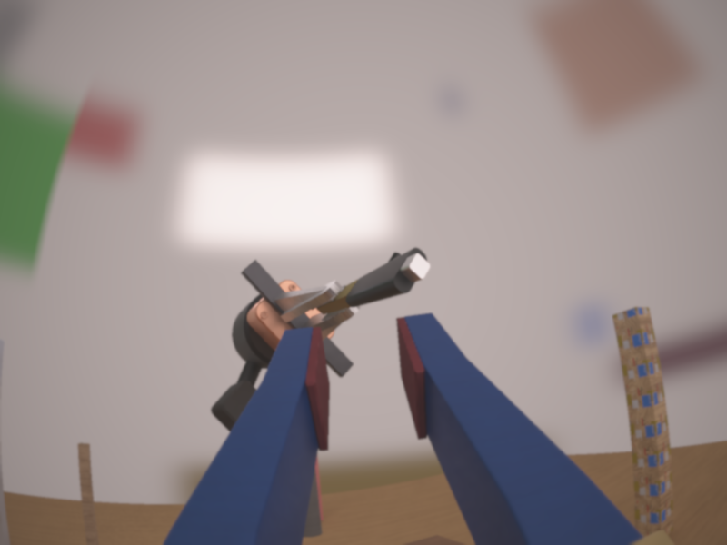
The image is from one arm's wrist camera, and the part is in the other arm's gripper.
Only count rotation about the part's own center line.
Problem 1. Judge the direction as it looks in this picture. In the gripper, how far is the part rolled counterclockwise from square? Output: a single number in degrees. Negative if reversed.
8
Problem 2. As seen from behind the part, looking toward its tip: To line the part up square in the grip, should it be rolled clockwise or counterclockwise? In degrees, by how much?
Counterclockwise, 8 degrees
